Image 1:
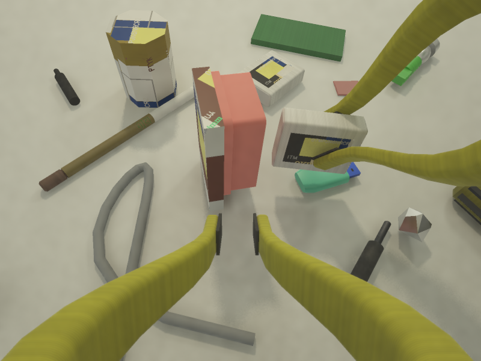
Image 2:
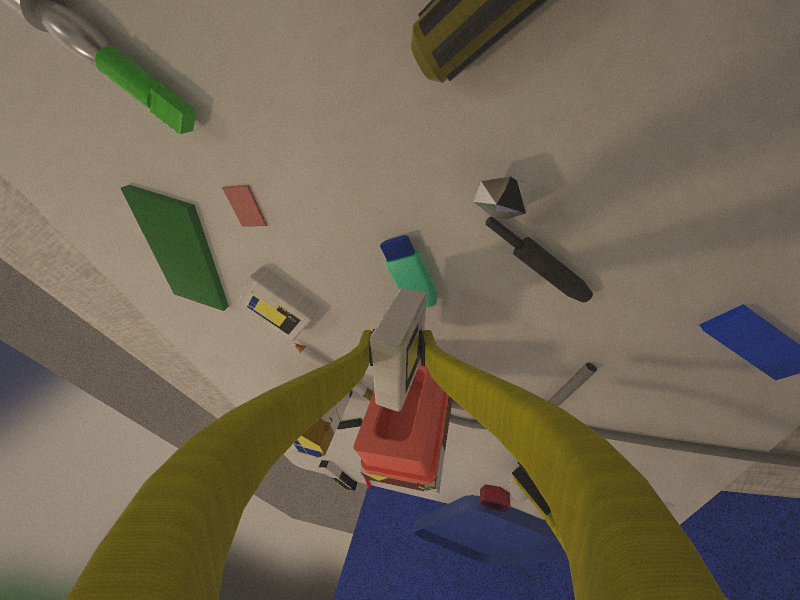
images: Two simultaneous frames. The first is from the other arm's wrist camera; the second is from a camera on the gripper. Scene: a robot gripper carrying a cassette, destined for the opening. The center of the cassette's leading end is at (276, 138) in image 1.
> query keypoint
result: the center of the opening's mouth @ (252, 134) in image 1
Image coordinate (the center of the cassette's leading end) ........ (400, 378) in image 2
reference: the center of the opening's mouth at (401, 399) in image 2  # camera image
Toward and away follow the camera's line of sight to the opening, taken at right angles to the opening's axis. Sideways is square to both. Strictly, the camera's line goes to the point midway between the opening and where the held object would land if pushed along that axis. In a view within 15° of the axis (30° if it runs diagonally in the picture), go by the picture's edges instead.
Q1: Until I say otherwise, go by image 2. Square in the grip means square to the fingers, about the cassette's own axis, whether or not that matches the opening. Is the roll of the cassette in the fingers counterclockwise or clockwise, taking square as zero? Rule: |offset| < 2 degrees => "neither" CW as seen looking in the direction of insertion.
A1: Clockwise
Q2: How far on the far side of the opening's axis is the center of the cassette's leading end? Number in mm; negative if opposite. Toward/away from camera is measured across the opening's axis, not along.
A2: 1.1
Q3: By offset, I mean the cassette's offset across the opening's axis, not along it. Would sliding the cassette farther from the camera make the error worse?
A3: Yes
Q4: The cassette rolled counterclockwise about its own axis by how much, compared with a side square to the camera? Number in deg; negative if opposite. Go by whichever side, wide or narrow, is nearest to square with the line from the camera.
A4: -20
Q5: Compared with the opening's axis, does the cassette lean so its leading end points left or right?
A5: Left
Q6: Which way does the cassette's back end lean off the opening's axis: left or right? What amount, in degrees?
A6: Right, 14 degrees
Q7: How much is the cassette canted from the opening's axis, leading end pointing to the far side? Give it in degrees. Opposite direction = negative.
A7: 8
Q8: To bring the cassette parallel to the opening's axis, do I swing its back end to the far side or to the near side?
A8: Far side
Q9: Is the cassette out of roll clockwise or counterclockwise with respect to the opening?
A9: Clockwise
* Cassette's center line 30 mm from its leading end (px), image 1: (331, 144)
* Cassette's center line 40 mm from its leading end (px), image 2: (401, 317)
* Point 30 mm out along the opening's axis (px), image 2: (383, 361)
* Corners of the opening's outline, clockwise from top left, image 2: (395, 367), (426, 368), (408, 440), (372, 435)
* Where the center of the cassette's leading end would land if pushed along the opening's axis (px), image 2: (407, 394)
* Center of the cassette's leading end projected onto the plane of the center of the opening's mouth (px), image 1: (253, 141)
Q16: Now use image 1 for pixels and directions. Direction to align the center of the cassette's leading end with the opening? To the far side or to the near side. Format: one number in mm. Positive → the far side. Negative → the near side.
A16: -0.9
